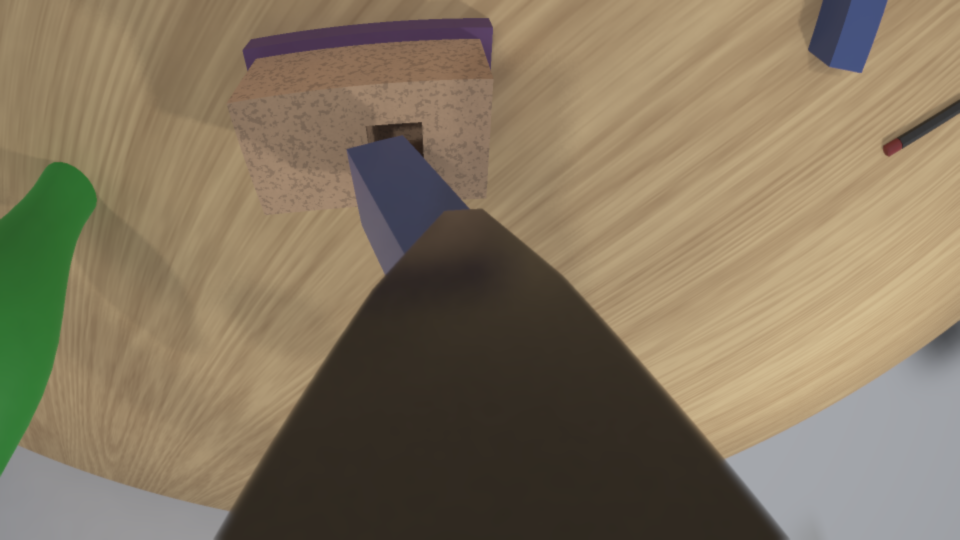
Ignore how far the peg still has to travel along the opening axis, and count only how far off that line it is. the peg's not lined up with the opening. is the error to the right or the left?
to the left
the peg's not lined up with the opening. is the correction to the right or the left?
to the right
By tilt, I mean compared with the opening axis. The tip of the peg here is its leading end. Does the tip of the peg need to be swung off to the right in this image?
Yes.
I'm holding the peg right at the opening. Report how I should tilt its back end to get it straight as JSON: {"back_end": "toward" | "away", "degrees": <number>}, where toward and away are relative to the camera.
{"back_end": "away", "degrees": 14}
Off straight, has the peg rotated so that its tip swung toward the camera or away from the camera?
Away from the camera
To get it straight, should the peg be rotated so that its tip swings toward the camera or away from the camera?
Toward the camera
